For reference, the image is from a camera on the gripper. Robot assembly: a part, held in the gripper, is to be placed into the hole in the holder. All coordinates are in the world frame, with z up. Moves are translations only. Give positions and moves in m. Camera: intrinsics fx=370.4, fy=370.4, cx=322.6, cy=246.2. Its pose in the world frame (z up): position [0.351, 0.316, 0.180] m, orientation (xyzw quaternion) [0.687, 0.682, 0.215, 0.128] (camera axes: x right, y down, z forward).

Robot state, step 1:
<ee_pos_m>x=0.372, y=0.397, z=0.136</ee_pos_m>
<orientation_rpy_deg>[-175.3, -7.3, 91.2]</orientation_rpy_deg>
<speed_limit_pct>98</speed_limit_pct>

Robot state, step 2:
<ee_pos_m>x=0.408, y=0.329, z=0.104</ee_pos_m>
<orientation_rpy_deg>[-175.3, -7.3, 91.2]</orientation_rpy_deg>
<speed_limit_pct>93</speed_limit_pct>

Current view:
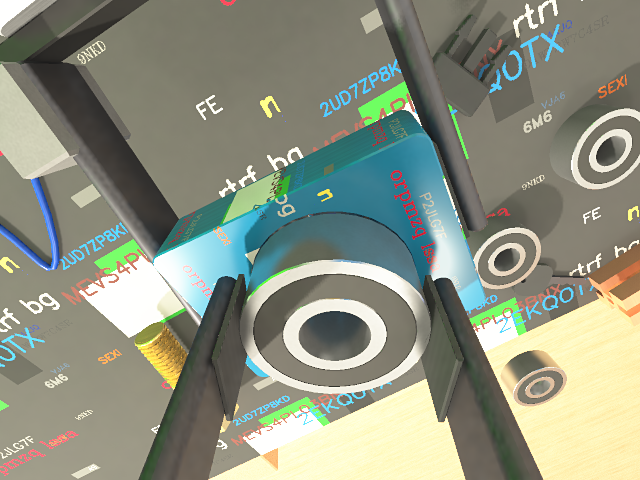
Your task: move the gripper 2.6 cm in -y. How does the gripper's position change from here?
x=0.000, y=-0.026, z=0.000

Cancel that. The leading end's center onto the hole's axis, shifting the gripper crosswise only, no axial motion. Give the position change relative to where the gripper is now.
x=0.000, y=0.000, z=0.000
